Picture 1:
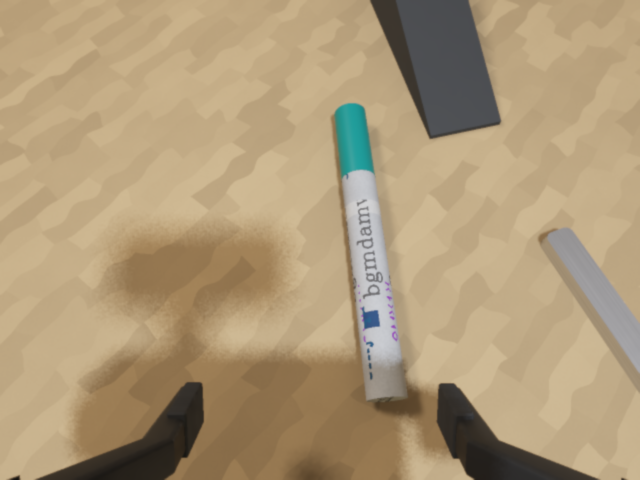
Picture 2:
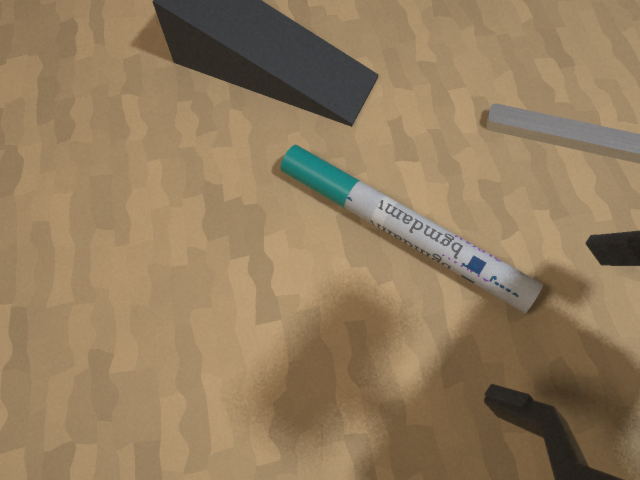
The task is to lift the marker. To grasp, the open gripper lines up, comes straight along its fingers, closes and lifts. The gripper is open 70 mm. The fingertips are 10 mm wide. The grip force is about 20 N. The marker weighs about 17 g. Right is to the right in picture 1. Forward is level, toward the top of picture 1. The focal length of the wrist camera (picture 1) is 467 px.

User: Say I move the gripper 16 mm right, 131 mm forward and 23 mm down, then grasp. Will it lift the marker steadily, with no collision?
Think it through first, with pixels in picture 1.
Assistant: Open fingertips: (280, 111) and (430, 111)
Their height above the table: 26 mm
Way in: clear.
Between the pads: nothing. They close 9 mm short of it.
Answer: No.
